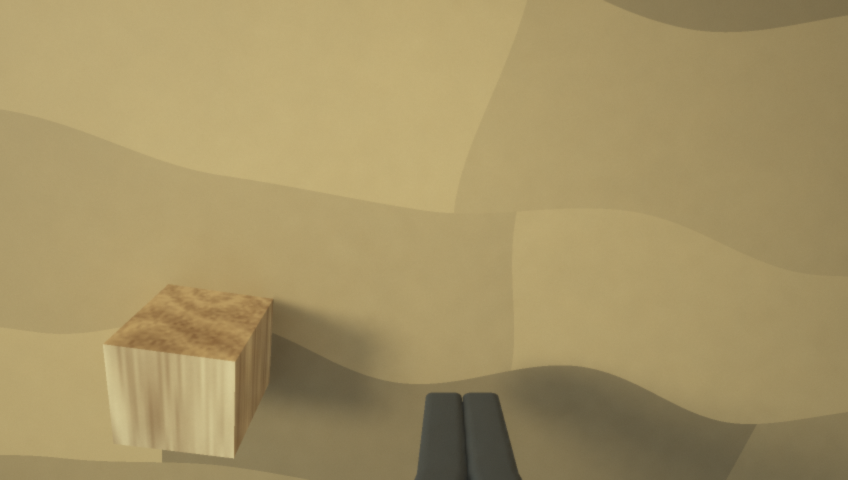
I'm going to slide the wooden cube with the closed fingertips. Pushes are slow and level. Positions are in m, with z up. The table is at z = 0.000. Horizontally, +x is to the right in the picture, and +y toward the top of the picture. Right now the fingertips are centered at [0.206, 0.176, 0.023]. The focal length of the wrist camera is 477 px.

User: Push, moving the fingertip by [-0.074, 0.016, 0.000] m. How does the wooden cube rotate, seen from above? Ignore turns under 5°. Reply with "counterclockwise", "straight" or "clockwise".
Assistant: counterclockwise

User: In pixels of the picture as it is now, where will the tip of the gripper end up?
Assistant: [175, 361]

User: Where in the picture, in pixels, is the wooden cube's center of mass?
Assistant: [199, 366]

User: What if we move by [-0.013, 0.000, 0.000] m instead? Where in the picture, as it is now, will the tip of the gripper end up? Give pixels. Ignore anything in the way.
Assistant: [414, 411]

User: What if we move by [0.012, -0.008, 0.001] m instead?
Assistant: [503, 436]

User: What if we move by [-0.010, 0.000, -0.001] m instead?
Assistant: [423, 409]

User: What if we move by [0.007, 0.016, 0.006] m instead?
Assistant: [494, 376]

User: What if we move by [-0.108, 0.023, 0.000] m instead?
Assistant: [33, 336]
